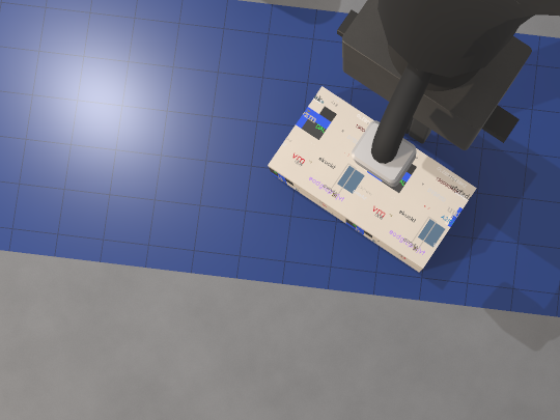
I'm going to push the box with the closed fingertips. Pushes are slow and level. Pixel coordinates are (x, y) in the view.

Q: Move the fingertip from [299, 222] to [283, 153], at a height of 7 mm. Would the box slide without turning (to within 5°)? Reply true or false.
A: false
